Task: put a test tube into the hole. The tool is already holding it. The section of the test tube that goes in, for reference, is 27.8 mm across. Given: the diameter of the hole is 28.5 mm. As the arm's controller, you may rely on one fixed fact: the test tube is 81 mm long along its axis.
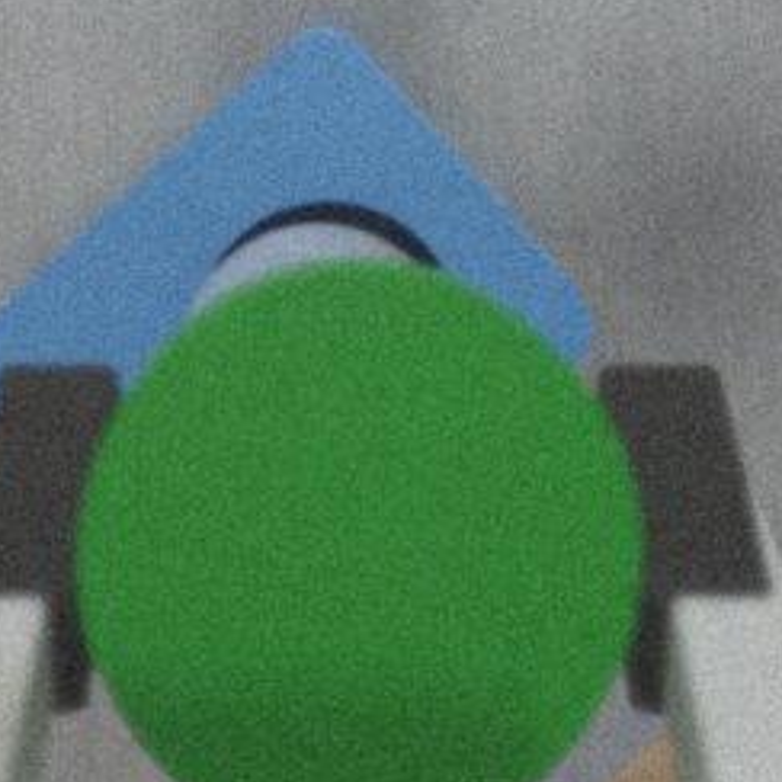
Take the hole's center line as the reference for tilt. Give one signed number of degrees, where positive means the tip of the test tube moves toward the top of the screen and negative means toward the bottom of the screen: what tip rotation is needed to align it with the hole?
3

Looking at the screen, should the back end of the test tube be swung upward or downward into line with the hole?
downward

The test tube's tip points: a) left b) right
a

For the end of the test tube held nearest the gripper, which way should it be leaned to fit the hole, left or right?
left
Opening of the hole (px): x=328, y=335
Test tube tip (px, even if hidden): x=317, y=364
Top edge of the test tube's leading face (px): x=317, y=237
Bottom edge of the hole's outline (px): x=328, y=471
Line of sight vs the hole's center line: 10°
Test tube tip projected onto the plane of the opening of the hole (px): x=319, y=340
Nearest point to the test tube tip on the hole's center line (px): x=327, y=359
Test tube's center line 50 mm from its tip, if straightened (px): x=309, y=492
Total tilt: 4°
